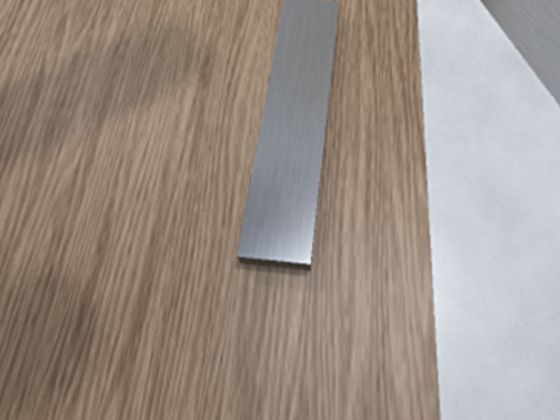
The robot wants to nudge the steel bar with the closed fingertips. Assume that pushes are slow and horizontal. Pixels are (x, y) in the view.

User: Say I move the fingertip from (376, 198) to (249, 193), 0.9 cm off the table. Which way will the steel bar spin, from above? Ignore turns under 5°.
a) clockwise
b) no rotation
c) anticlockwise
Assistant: a
